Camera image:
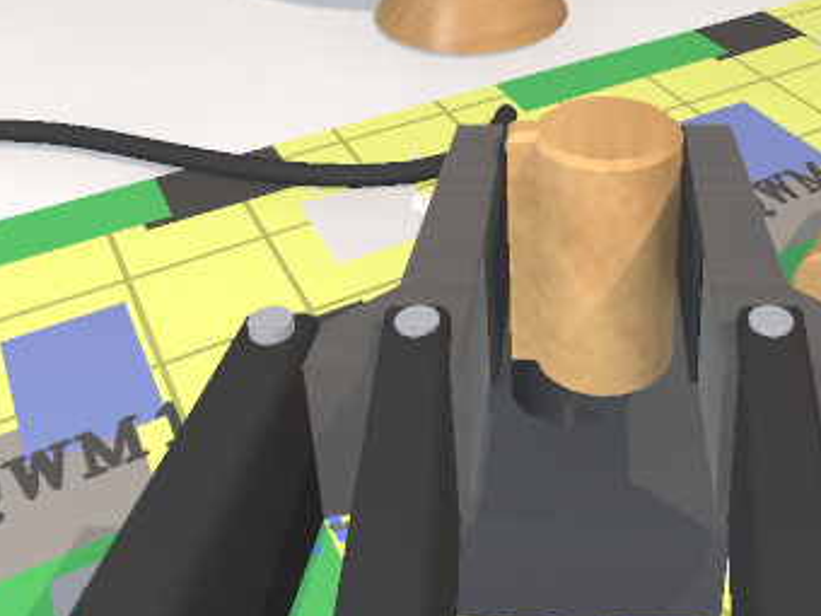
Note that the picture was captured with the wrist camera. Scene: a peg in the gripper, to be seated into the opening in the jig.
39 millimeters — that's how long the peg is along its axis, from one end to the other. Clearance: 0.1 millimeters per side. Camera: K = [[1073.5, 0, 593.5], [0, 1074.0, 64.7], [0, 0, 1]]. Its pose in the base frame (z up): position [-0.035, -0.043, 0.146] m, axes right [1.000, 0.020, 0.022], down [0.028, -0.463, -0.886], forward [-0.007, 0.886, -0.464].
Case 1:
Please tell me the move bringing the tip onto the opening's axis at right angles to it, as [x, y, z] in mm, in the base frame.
[-5.0, 6.1, 0.0]
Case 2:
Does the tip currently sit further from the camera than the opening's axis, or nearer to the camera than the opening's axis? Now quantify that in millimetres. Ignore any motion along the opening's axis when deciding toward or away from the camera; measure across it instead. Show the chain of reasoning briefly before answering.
Tip at (603, 353), opening at (571, 376)
Gap along the axis ≈ 10.6 mm
Pushed straight in, it lands at (601, 404)
Its miss has a component of 28.1 px nearer to the camera
Scale that way ≈ 4.57 px/mm
Offset = 28.1 / 4.57 = 6.1 mm
Answer: 6.1 mm nearer
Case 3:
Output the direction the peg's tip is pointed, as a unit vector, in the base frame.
[0.01, -0.05, -1.00]
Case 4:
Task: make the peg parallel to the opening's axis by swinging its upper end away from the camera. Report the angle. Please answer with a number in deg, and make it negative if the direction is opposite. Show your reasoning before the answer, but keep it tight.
Tip at (603, 353)
30 mm back along its center line: (606, 184)
If it were straight, that would be at (609, 190)
The difference has a component of 6.5 px further from the camera
At about 4.01 px/mm, that's 6.5 / 4.01 = 1.6 mm
Its upper end leans asin(1.6 / 30) = 3° that way, so its tip points nearer to the camera
Answer: -3
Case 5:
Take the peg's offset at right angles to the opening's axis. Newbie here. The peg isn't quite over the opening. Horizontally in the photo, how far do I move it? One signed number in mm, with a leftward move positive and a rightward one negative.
+4.9 mm
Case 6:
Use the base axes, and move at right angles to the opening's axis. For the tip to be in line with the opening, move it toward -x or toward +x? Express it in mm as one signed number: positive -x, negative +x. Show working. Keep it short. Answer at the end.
Move to the right ≈ -4.9 mm, along [1.00, 0.01, 0.00]
Move further from the camera ≈ 6.1 mm, along [-0.01, 1.00, 0.00]
x: -4.9 × 1.0 + 6.1 × -0.01 = -5.0 mm
Answer: 5.0
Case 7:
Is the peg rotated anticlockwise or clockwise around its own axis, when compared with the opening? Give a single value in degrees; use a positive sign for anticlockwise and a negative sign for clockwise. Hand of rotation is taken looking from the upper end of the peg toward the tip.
1
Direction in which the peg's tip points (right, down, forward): [-0.01, 0.91, 0.42]
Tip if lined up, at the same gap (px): (572, 325)
